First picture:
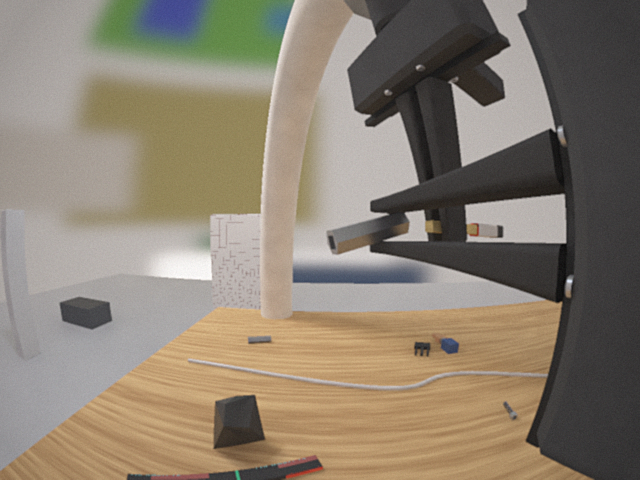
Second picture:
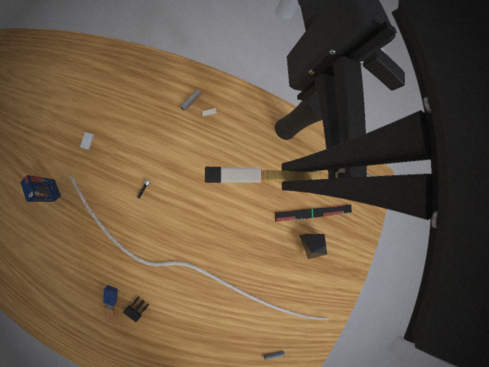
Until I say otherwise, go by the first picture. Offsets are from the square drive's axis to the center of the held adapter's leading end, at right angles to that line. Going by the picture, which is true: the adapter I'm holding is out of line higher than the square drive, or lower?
higher
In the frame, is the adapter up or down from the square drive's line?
It's up from the line in the frame.
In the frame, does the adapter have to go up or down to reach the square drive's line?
It has to go down in the frame.
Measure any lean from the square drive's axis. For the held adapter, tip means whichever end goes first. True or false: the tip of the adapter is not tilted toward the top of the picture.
False
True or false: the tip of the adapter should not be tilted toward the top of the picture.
True
